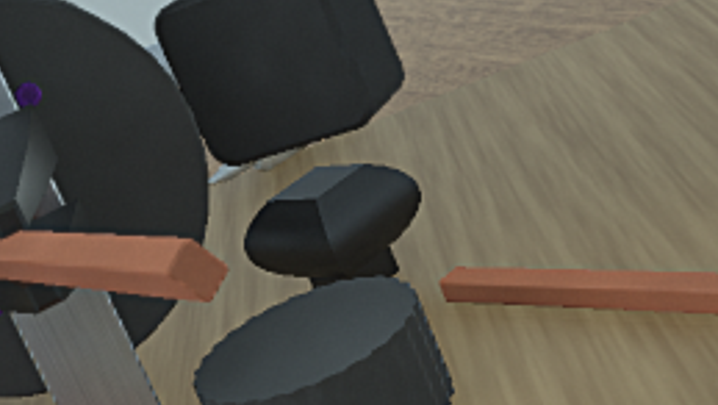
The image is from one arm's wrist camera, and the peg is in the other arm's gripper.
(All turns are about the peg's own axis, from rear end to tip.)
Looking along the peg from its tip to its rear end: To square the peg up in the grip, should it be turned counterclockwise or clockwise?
clockwise
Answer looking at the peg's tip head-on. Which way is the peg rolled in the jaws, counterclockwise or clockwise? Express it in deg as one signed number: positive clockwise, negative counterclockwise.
-29
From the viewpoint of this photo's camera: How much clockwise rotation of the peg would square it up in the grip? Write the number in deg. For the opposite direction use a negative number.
+29
